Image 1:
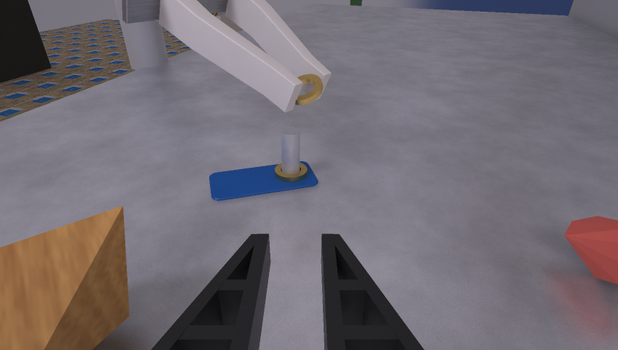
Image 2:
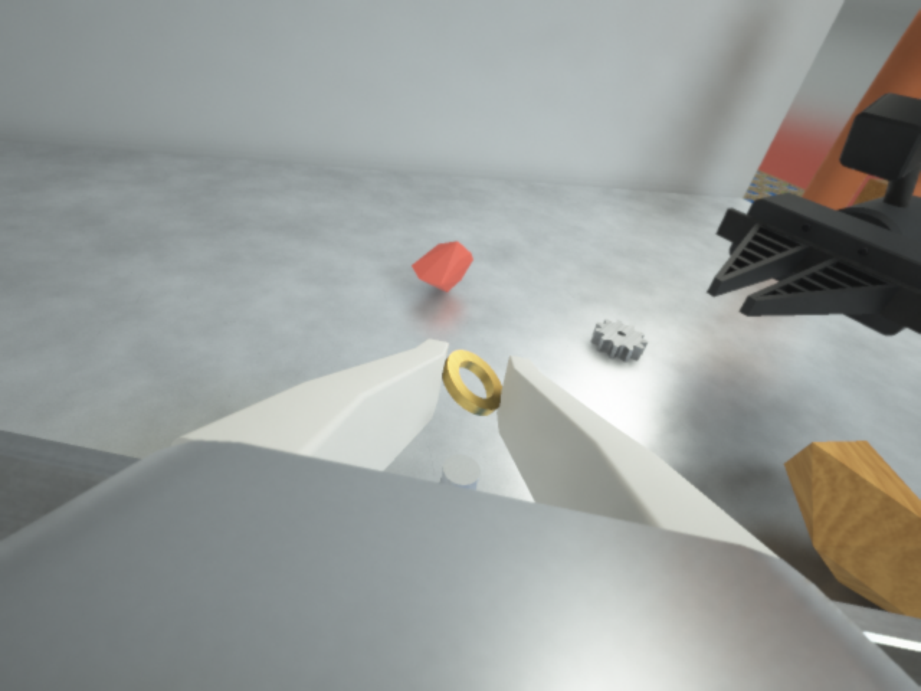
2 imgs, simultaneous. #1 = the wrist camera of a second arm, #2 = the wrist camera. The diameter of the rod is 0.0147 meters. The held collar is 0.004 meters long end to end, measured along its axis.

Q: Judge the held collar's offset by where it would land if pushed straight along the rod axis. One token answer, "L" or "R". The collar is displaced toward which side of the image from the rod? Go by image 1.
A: R
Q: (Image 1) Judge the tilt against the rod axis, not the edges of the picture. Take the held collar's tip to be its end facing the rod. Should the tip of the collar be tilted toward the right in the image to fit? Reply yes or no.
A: no
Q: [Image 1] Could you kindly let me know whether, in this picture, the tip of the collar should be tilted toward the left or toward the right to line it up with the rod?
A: The tip should be tilted toward the left.
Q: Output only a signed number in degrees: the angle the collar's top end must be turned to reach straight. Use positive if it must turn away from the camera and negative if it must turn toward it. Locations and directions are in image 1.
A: 22
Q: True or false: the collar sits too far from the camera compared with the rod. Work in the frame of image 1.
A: False
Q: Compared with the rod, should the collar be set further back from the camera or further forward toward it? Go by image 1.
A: Further back
